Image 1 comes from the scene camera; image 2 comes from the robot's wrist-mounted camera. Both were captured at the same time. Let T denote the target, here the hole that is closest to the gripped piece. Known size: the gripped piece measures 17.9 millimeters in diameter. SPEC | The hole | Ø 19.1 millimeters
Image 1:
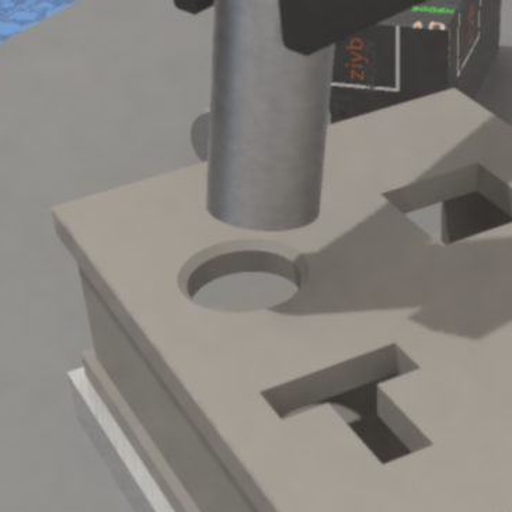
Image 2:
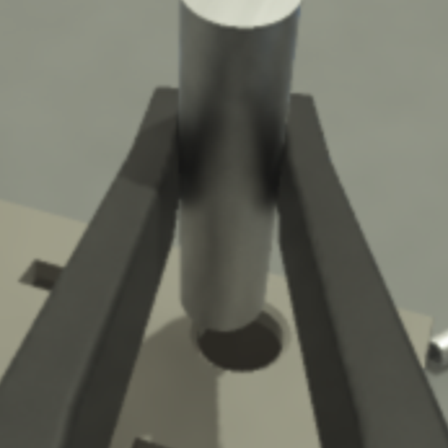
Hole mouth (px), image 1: (243, 274)
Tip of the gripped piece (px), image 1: (262, 208)
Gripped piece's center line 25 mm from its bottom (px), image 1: (273, 49)
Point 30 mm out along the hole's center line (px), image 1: (226, 106)
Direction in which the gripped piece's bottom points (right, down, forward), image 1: [-0.07, 0.85, 0.52]
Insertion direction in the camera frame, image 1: [0.06, 0.77, 0.64]
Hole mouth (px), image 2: (240, 332)
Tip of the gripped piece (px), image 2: (222, 293)
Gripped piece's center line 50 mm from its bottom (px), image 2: (232, 125)
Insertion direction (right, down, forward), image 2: [-0.05, 0.83, 0.56]
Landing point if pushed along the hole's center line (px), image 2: (220, 337)
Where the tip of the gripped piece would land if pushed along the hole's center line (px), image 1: (268, 279)
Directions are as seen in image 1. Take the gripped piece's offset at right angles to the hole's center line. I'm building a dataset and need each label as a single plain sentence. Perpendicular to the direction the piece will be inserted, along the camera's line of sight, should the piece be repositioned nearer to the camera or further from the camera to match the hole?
It should be repositioned further from the camera.
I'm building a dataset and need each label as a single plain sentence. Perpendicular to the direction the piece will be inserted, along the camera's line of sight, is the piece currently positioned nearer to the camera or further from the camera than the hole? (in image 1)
It is positioned nearer to the camera.
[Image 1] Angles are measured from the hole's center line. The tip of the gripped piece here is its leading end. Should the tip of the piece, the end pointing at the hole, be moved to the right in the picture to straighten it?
Yes
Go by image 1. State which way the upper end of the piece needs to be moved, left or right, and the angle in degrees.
Left, 8 degrees
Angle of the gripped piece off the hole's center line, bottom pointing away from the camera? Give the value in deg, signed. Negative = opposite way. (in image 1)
-8
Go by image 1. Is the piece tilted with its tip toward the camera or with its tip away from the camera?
It's tilted 8° with its tip toward the camera.
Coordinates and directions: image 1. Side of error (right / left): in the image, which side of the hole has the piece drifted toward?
Right
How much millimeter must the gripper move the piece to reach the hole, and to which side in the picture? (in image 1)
4 mm to the left
